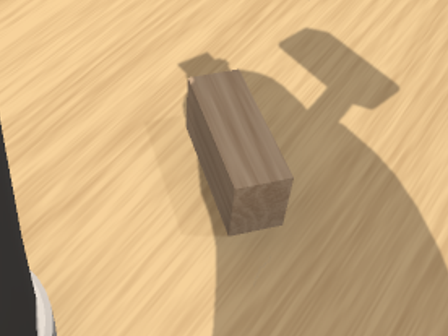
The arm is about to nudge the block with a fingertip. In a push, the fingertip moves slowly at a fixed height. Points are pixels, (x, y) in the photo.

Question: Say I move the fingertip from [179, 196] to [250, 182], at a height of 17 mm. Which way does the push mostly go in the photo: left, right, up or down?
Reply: right

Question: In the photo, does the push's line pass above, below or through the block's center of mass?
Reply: Below it

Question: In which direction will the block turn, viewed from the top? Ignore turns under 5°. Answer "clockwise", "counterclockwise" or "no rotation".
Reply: counterclockwise
